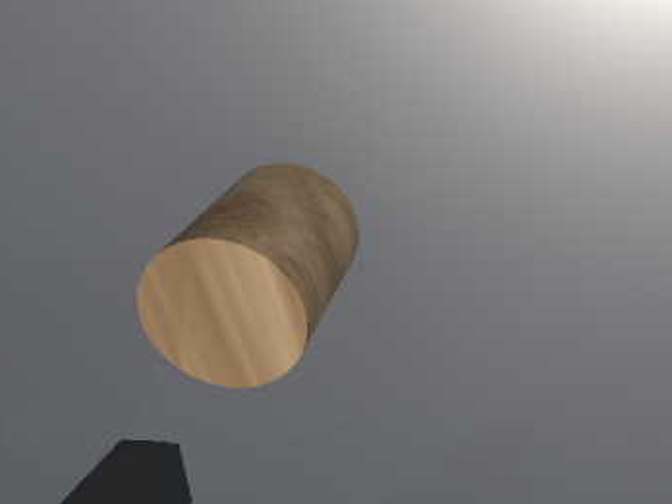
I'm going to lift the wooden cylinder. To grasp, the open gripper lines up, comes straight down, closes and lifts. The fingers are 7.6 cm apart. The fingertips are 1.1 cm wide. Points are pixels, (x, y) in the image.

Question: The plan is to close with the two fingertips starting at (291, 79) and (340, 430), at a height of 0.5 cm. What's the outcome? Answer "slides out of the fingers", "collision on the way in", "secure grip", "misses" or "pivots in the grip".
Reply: secure grip
